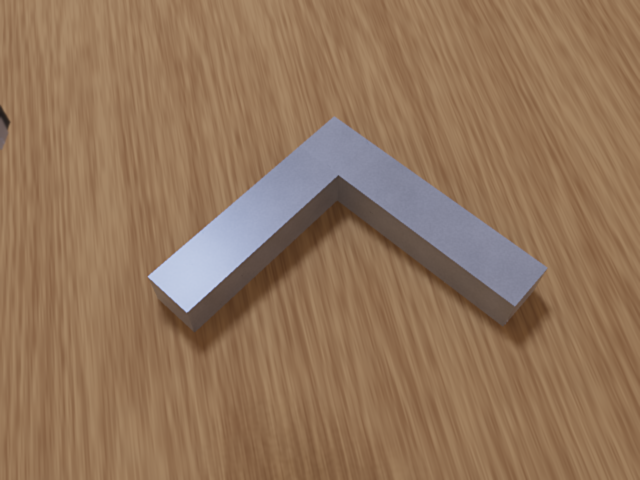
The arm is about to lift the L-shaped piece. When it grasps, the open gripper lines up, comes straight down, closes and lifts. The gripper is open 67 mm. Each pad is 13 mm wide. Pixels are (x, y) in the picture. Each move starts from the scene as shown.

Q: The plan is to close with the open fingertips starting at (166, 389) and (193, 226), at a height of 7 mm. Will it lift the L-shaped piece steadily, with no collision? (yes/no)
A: no

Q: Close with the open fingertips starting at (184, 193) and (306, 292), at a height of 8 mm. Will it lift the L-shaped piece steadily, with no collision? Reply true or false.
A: true

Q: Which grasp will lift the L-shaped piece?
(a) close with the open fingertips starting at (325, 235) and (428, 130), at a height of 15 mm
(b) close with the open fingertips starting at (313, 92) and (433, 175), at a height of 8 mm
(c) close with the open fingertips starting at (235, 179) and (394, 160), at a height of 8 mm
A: (a)

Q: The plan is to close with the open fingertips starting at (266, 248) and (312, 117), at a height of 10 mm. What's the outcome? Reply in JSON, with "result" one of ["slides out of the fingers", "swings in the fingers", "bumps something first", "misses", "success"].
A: {"result": "bumps something first"}

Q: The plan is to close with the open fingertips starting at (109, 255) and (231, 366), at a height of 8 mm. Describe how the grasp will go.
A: It's held firmly, and lifts cleanly.

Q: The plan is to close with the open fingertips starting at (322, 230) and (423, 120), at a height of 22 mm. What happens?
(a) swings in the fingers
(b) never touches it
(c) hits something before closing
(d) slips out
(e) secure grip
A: b

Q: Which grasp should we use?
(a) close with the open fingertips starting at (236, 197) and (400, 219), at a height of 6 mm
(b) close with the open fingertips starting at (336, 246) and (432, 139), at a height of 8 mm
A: (b)
